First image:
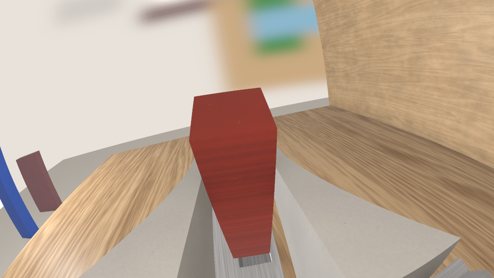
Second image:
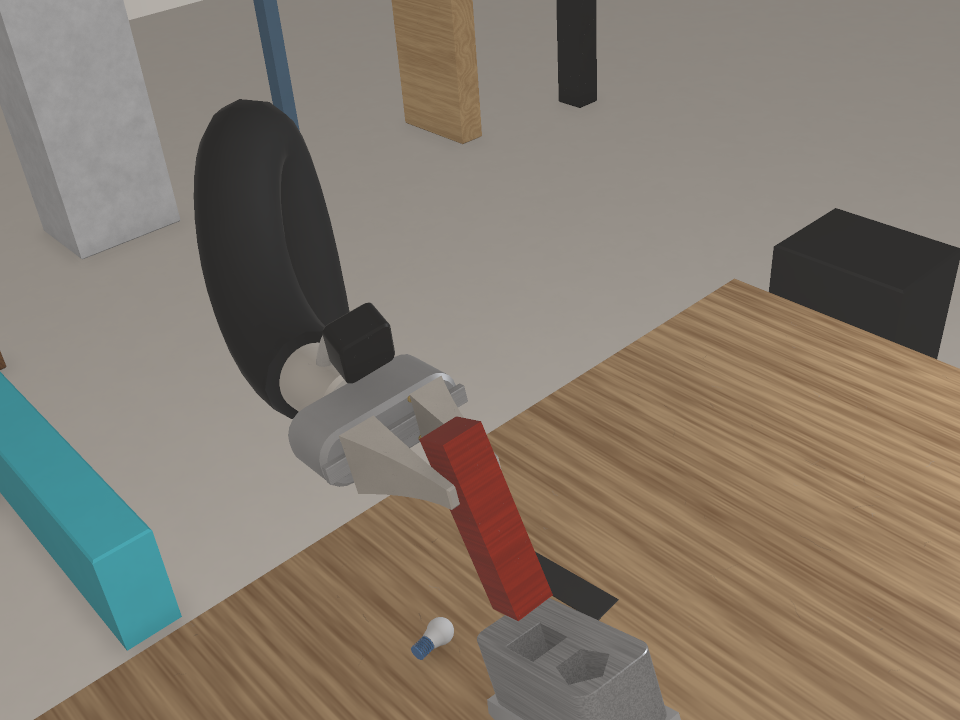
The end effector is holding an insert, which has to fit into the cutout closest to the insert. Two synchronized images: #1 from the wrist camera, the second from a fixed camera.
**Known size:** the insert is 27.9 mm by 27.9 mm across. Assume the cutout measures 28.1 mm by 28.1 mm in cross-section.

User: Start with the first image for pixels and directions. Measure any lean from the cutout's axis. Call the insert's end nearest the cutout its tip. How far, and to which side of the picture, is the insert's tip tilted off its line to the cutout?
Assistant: 3° to the left

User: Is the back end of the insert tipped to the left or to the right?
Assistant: right

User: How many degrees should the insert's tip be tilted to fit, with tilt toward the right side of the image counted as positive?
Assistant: 3°

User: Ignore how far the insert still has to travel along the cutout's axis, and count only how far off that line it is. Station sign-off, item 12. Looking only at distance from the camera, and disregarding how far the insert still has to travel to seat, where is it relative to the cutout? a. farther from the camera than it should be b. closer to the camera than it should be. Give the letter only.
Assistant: b

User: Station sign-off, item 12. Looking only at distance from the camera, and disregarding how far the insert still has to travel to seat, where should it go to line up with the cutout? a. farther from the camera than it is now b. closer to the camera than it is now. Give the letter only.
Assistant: a

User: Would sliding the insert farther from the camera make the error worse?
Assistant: No

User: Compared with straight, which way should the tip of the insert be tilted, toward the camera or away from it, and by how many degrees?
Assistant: Toward the camera, 3°

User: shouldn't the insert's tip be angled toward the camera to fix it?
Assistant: yes
